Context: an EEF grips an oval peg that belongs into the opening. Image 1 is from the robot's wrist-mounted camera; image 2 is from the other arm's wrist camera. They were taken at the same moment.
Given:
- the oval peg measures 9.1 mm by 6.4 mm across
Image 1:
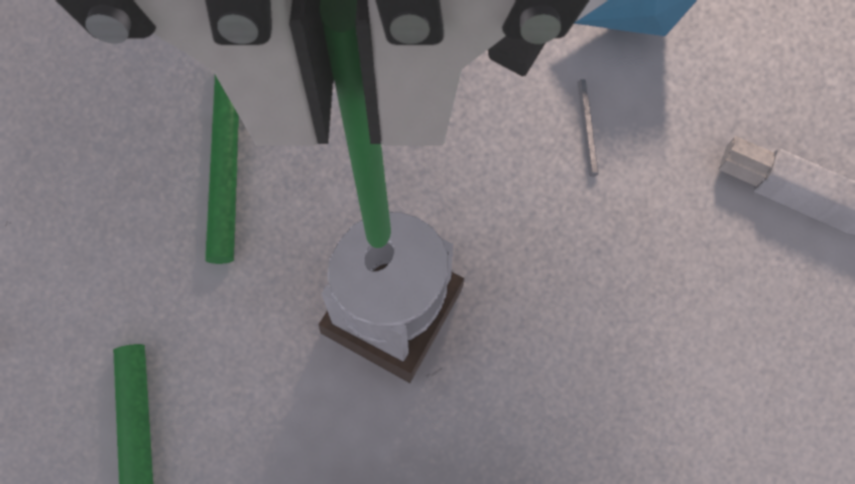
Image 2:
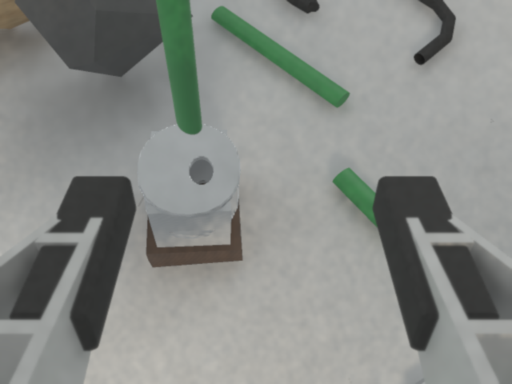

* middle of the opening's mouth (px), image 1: [379, 255]
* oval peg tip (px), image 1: [378, 231]
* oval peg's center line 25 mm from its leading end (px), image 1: [370, 183]
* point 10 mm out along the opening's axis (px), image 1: [376, 239]
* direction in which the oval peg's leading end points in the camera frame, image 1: [0.00, 0.39, 0.92]
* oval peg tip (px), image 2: [189, 122]
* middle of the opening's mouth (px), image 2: [201, 170]
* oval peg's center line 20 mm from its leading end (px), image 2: [181, 67]
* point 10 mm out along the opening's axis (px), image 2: [200, 151]
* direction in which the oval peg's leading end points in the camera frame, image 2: [-0.03, 0.54, 0.84]
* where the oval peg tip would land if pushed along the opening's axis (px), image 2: [193, 164]
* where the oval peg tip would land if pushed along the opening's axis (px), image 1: [383, 265]
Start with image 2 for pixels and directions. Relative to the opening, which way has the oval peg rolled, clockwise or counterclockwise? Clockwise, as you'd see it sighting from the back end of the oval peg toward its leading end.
counterclockwise
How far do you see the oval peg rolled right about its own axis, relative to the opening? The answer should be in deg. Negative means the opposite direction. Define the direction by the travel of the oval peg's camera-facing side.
28
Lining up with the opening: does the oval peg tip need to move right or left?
right
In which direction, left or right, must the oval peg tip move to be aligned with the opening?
right
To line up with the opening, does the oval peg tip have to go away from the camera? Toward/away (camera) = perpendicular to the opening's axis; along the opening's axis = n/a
no
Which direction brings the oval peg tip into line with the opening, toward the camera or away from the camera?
toward
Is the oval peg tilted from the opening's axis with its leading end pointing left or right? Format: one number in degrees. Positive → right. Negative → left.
1
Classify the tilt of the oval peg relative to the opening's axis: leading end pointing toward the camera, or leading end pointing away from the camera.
toward
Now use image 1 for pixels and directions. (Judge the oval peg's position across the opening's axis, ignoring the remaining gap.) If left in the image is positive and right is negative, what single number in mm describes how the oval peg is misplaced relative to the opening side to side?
-0.6 mm
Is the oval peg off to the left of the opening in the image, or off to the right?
It's off to the right.
